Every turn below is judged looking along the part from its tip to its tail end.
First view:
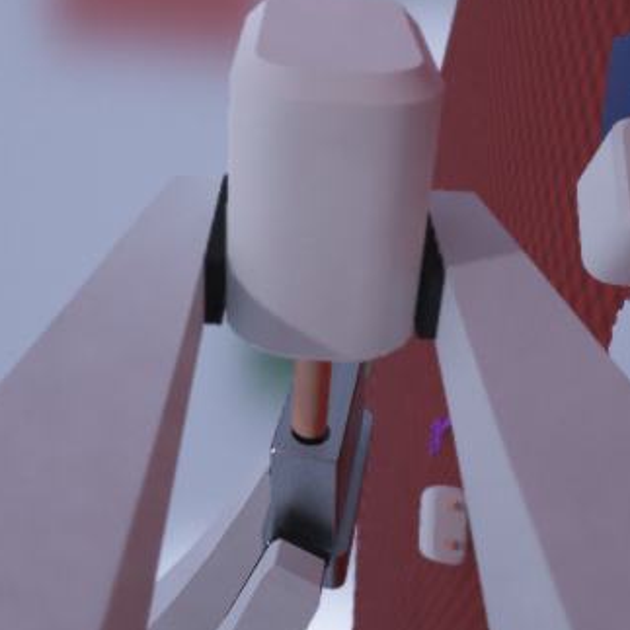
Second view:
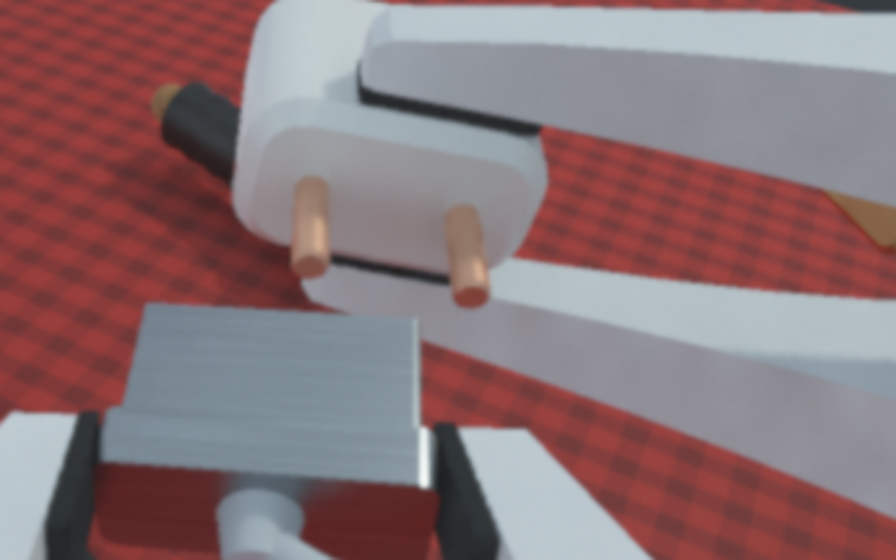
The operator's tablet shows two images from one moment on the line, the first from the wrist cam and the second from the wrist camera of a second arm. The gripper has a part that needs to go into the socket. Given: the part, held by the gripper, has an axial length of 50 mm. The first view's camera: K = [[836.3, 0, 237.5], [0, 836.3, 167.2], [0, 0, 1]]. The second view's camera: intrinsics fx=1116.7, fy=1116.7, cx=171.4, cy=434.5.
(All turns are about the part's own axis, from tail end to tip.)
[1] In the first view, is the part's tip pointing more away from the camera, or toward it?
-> Away
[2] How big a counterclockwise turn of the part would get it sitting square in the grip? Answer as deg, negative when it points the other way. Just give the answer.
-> 0
